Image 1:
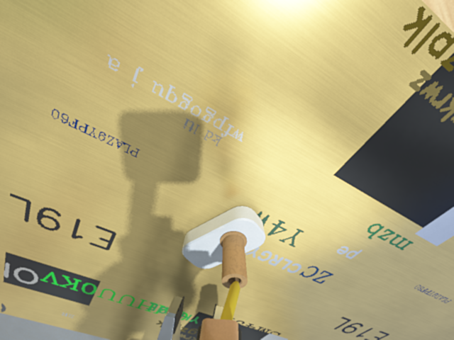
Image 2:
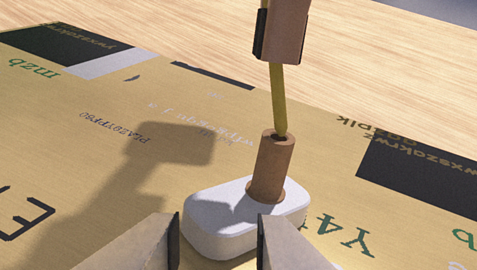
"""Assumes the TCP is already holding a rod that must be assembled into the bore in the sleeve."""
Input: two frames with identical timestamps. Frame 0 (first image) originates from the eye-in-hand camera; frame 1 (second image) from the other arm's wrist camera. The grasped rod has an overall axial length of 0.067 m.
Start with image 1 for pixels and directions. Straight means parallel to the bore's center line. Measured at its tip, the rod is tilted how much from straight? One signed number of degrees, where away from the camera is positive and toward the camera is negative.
+13°

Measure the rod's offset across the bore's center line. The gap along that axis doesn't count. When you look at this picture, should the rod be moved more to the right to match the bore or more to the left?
left

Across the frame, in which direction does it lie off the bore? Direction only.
right

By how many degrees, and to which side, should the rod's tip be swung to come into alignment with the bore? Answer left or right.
14 degrees, left
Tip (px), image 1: [236, 282]
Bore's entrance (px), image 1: [234, 281]
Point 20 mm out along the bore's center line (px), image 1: [235, 322]
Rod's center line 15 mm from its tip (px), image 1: [229, 307]
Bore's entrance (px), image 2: [278, 136]
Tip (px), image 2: [281, 135]
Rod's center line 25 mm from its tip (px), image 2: [276, 77]
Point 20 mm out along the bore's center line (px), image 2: [289, 93]
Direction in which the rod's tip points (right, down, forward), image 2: [0.11, 0.95, 0.29]
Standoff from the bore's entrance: 1 mm
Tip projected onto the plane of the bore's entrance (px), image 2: [281, 136]
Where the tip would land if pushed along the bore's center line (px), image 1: [236, 281]

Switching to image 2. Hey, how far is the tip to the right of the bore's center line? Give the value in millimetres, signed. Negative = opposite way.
1

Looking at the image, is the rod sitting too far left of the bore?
No
